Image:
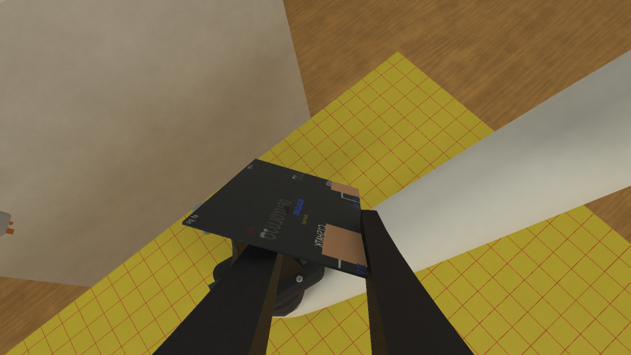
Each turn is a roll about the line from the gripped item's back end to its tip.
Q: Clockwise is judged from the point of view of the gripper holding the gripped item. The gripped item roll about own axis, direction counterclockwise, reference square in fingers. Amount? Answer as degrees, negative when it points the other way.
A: -14
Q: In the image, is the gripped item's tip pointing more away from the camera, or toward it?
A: Away
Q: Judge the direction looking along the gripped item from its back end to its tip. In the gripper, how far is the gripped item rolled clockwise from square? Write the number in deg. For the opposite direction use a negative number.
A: 14
